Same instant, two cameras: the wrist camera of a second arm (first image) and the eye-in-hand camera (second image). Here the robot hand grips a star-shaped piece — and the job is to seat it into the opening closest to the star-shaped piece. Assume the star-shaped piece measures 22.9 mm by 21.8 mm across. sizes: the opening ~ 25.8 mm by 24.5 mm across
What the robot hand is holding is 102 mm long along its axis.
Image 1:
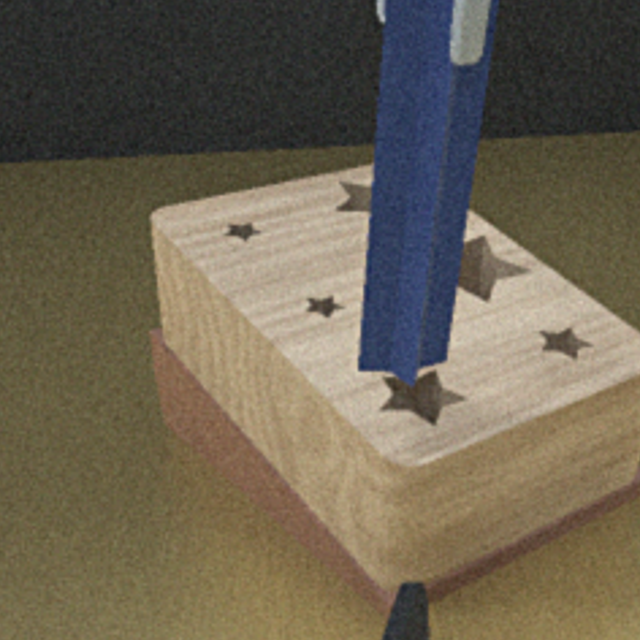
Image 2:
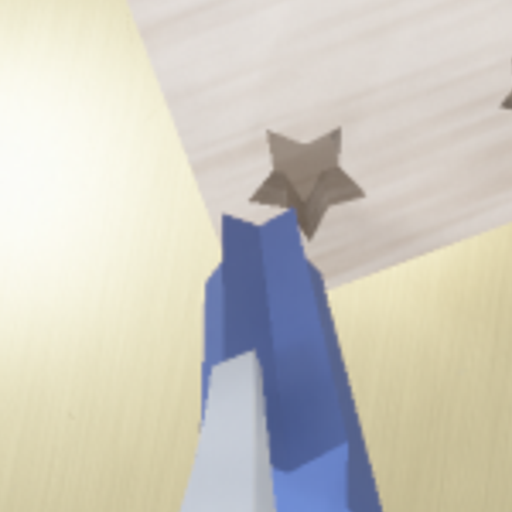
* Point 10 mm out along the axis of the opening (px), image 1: [422, 366]
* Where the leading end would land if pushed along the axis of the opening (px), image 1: [394, 424]
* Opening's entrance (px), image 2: [306, 179]
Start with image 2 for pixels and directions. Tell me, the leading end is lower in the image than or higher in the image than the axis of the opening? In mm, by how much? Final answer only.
Lower, 10.7 mm
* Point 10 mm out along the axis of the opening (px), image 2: [308, 190]
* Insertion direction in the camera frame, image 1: [-0.15, 0.78, 0.61]
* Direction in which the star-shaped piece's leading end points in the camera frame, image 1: [-0.18, 0.77, 0.61]
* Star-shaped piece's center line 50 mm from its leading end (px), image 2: [272, 356]
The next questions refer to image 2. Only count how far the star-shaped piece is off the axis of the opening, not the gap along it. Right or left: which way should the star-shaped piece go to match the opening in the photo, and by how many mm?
Right, 9.6 mm
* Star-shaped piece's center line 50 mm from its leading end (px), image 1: [418, 175]
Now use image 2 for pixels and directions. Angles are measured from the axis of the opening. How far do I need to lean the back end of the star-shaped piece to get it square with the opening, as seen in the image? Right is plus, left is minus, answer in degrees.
-2°
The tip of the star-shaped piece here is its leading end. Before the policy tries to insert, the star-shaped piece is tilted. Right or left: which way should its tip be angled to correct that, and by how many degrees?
Right, 2 degrees
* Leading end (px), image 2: [261, 258]
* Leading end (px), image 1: [398, 357]
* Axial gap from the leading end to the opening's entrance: 21.4 mm
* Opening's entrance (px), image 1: [420, 395]
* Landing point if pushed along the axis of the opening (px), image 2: [261, 229]
